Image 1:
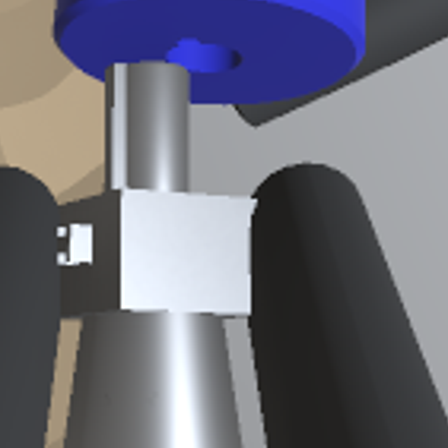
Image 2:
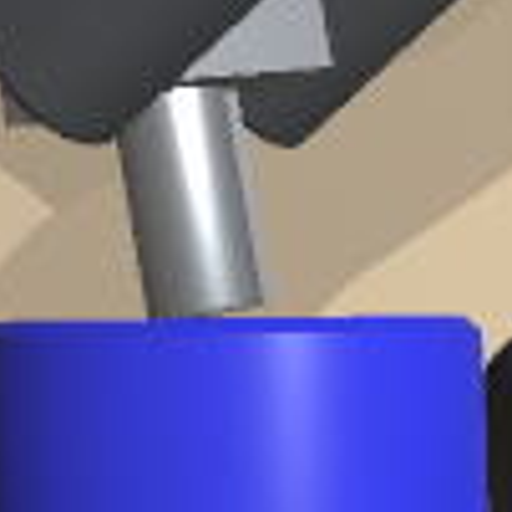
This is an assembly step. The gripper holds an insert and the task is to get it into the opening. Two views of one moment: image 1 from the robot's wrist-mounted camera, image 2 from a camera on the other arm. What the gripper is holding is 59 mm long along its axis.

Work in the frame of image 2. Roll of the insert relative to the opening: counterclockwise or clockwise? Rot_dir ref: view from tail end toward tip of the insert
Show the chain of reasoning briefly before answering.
Across its tip, its midline runs from (151, 323) to (259, 306)
Matched to the opening, that would run from (139, 326) to (273, 303)
So it's rolled about 37° counterclockwise
=> Counterclockwise

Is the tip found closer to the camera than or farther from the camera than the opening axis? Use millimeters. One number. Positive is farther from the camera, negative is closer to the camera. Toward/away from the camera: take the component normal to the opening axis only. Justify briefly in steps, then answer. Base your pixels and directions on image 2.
Image 2: tip at (206, 315), opening at (205, 324)
Image 1: tip at (152, 69), opening at (204, 58)
Let g be the gap along the axis, d the offset away from image 2's camera, and s the offset to the right in image 2
s ≈ 0.1 mm
In image 2 it looks 0.6 mm out along the axis: 1.0 g - 0.02 d = 0.6
In image 1 it looks -4.9 mm across the axis (right is positive): -0.92 d - 0.4 s = -4.9
Solving: g = 0.7 mm, d = 5.3 mm
=> 5.3

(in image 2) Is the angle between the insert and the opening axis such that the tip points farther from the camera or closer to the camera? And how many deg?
0 degrees

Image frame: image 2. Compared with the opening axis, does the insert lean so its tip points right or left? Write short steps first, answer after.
Tip at (206, 315)
10 mm back along its center line: (176, 151)
If it were straight, that would be at (203, 148)
The difference has a component of 26.5 px left
At about 16.76 px/mm, that's 26.5 / 16.76 = 1.6 mm
Its tail end leans asin(1.6 / 10) = 9° that way, so its tip points right
=> Right
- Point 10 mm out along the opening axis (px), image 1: (198, 156)
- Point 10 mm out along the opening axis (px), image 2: (202, 151)
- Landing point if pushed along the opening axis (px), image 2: (206, 326)
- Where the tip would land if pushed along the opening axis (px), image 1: (152, 63)

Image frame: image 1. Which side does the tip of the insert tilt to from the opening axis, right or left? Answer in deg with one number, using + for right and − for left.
-4

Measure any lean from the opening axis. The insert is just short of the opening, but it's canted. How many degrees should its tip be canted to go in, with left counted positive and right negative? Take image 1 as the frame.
-4°

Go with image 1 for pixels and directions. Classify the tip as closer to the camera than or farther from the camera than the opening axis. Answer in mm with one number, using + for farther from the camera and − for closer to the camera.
2.2

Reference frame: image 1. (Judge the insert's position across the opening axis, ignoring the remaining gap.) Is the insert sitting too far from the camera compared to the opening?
Yes
